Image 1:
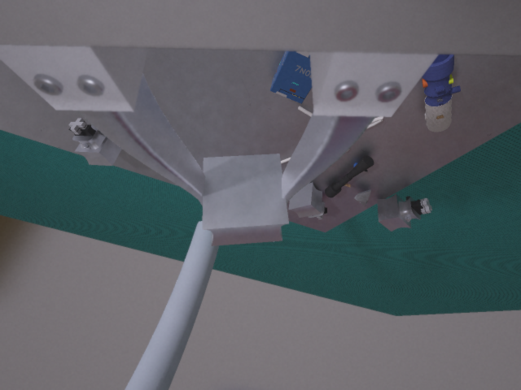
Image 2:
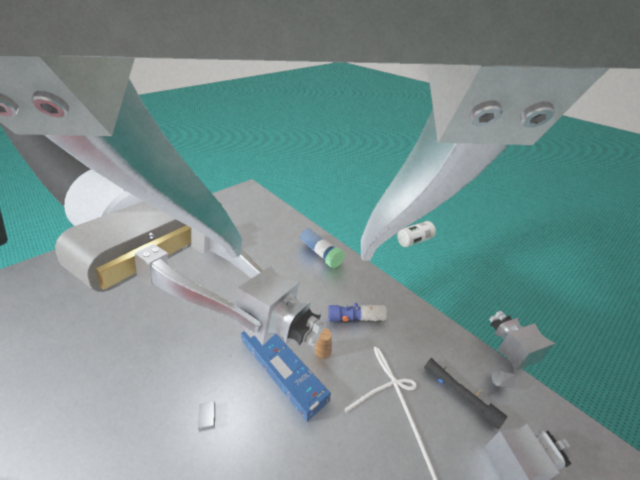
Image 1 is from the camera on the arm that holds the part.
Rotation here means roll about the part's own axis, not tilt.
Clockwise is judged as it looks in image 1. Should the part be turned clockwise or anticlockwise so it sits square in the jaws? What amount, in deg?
6 degrees clockwise
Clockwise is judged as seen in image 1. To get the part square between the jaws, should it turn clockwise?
yes
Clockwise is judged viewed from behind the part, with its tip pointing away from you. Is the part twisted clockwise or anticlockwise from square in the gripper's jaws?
anticlockwise
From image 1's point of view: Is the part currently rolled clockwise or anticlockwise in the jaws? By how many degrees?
6 degrees anticlockwise
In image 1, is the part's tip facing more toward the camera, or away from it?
away
